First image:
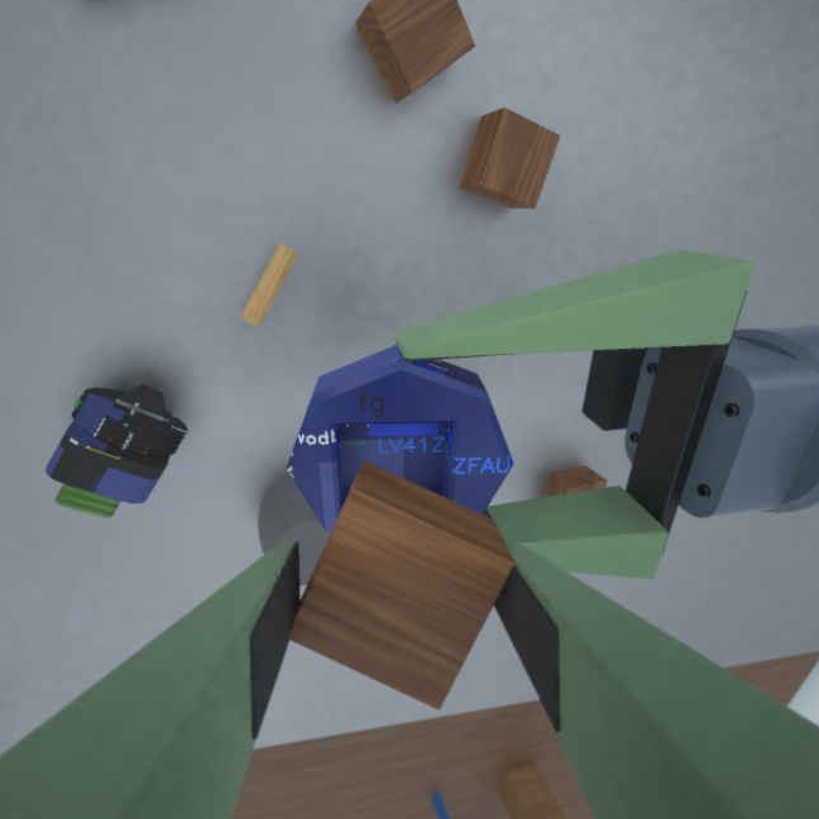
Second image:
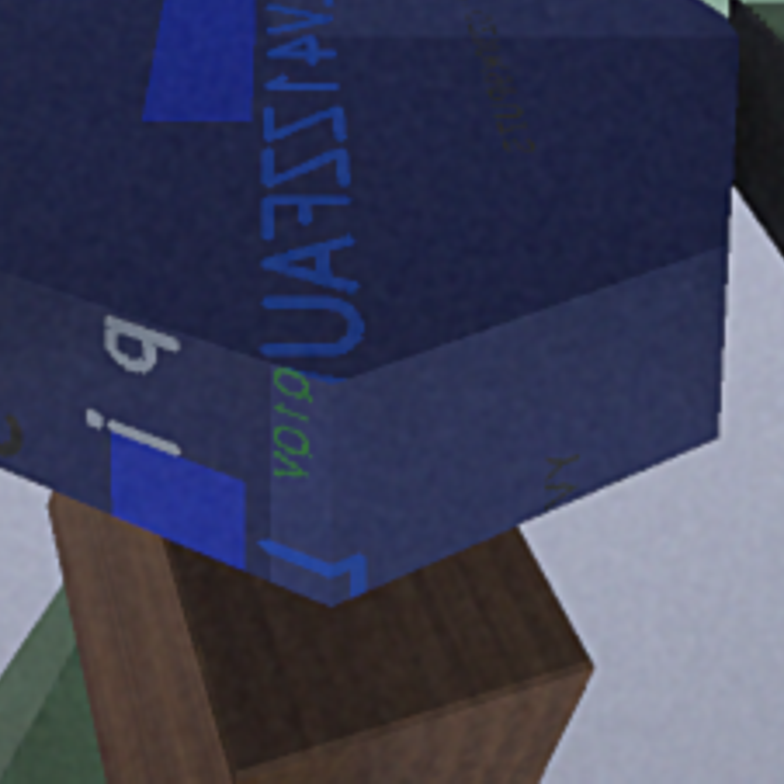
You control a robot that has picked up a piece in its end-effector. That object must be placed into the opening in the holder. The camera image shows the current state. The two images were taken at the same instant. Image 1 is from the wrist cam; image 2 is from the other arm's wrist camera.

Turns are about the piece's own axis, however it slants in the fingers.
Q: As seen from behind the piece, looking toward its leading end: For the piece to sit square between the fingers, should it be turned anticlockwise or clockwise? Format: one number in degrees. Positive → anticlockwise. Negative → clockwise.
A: +25
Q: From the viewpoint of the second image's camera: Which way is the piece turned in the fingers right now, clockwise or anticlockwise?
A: anticlockwise
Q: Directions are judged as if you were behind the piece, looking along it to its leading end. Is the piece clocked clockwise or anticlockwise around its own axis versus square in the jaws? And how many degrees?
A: clockwise, 25°
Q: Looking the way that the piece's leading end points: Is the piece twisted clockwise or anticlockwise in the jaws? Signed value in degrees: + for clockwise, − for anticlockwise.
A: +25
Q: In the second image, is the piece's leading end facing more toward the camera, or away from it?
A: toward
